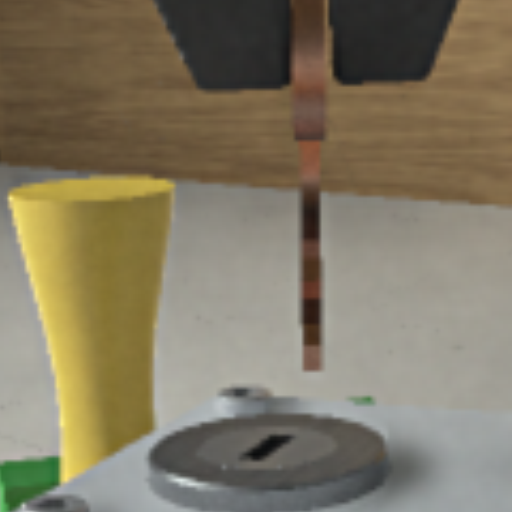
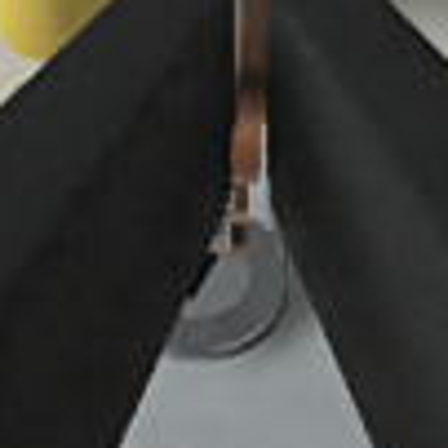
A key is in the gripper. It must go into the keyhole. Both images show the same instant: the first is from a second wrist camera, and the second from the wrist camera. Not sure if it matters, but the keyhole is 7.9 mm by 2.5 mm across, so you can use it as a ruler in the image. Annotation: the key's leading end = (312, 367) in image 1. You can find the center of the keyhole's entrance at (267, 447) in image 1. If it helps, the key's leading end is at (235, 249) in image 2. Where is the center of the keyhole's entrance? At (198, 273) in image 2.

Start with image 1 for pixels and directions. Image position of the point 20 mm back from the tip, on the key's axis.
(309, 155)
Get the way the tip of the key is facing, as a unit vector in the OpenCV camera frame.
[0.00, 1.00, 0.06]
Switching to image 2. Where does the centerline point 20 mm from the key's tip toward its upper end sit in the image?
(243, 146)
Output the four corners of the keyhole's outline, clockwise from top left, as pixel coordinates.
(202, 247), (220, 254), (193, 300), (175, 293)
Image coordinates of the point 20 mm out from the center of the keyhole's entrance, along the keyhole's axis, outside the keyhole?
(196, 176)
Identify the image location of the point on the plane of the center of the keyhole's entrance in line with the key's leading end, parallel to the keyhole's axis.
(235, 288)
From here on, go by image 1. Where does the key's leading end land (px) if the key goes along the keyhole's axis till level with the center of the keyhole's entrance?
(316, 452)
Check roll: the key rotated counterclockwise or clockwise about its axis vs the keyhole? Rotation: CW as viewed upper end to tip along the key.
counterclockwise
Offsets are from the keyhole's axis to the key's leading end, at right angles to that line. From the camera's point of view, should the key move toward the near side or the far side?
Toward the far side.
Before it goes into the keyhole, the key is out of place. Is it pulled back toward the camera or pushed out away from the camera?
Pulled back
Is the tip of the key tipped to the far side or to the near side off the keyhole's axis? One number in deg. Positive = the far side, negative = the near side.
0
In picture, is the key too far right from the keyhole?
Yes
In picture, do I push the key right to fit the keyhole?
No
